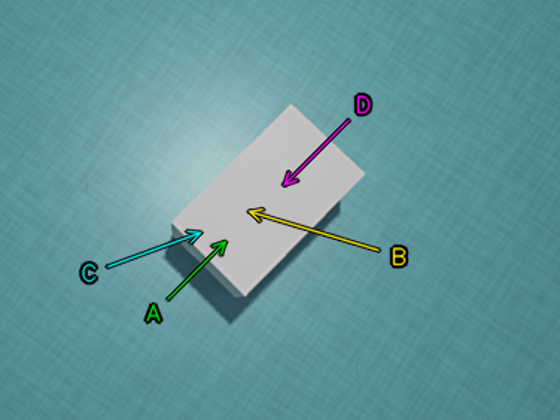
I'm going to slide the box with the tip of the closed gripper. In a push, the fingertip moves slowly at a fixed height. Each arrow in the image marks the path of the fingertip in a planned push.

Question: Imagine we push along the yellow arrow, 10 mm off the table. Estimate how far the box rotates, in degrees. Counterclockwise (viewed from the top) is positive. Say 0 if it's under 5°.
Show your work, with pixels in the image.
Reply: The push goes from (378, 250) to (249, 211).
In the image, it goes mostly left.
The center of mass is at (261, 206). Projected to the push's height, it's at (258, 210).
The push's line passes through the center of mass.
Pushing left, through the center of mass, slides it with almost no turn.
Answer: 0
